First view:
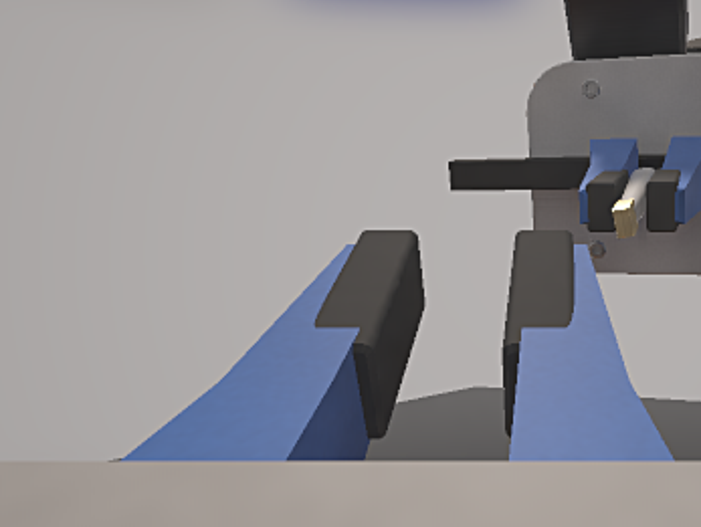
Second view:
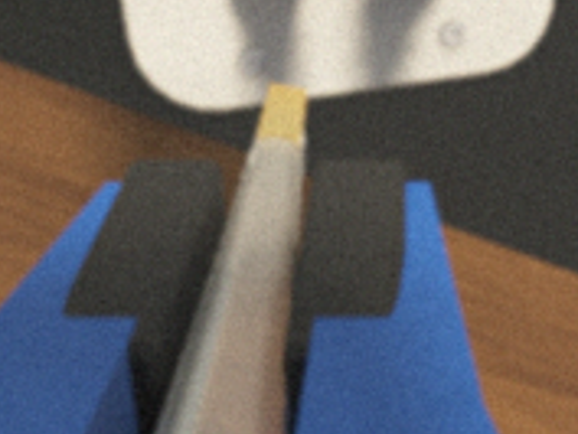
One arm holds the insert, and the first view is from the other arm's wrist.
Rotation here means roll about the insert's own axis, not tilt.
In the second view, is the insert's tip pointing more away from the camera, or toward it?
Away

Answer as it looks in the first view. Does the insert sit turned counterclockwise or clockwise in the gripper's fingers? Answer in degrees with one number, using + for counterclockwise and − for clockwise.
9

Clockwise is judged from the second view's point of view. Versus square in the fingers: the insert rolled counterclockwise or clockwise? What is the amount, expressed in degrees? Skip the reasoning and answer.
Clockwise, 9 deg
